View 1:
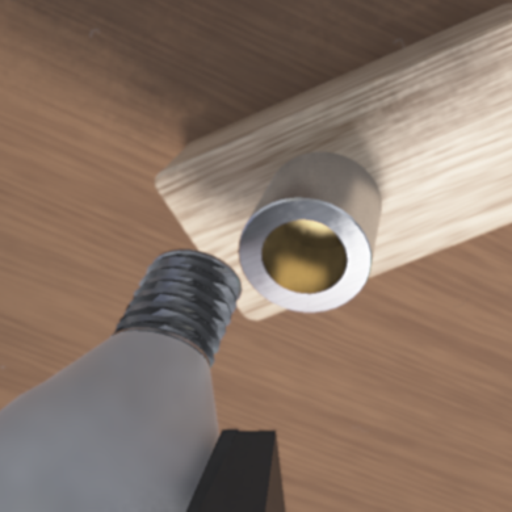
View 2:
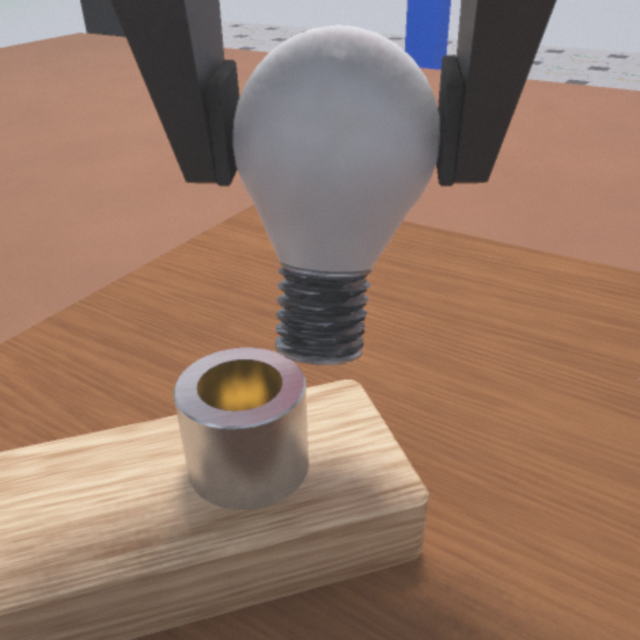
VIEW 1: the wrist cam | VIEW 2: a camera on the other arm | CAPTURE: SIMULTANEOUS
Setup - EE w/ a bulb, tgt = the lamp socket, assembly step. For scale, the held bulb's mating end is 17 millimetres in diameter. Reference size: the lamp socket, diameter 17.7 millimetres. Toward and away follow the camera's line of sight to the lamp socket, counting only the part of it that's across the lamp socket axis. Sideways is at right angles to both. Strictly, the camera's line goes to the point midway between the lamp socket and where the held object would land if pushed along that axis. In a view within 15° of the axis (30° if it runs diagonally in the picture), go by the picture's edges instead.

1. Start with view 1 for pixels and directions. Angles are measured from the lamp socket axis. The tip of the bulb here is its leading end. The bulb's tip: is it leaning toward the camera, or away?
toward
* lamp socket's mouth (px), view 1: (304, 258)
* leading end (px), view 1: (198, 277)
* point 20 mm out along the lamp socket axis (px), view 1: (280, 324)
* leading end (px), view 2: (318, 351)
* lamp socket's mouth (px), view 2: (239, 383)
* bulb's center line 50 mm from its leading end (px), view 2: (342, 60)
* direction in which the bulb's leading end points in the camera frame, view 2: [-0.07, 0.94, 0.33]
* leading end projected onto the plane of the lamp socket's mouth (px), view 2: (319, 399)
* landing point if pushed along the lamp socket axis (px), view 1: (219, 243)
